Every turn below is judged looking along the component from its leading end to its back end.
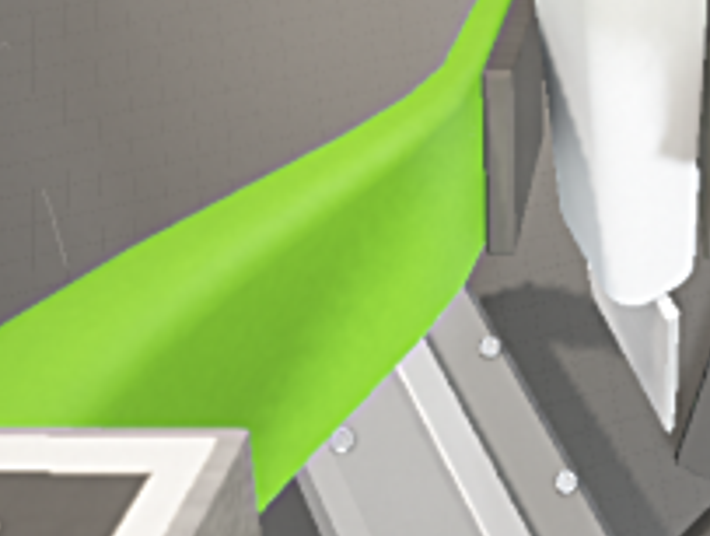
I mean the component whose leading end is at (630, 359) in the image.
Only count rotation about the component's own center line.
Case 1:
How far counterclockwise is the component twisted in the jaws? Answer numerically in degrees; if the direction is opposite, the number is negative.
-31

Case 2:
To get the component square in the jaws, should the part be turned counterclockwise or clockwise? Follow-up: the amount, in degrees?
counterclockwise, 31°
